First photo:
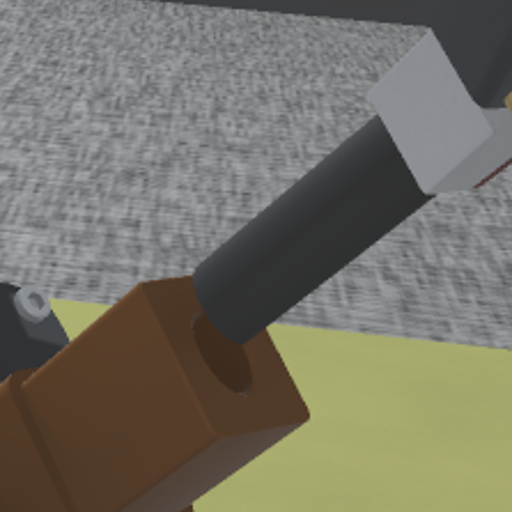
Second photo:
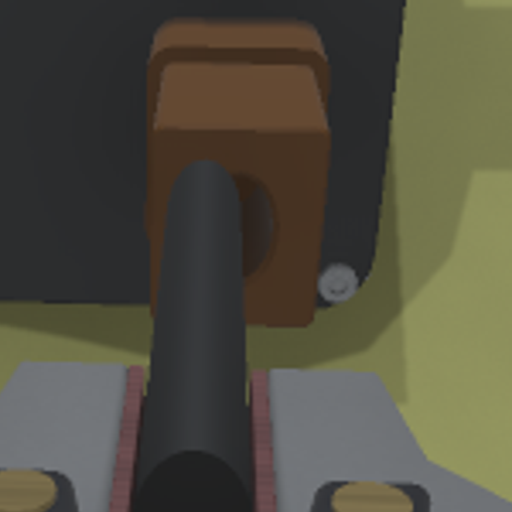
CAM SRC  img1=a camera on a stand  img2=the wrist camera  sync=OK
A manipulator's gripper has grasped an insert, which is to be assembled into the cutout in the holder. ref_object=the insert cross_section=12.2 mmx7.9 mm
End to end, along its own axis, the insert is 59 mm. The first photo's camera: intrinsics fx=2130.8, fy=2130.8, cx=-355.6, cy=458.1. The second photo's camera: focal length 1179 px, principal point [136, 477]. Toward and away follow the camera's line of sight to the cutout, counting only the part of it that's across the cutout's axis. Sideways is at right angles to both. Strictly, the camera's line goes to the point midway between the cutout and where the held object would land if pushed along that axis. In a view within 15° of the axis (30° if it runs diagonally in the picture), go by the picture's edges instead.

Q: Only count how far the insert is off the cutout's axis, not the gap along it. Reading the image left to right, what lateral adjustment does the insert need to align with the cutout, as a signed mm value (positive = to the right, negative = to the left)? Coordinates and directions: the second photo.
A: +4 mm

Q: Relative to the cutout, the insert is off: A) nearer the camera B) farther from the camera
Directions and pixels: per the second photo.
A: A

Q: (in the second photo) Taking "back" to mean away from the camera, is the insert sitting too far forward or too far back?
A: too far forward

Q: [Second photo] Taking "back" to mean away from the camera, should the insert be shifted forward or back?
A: back
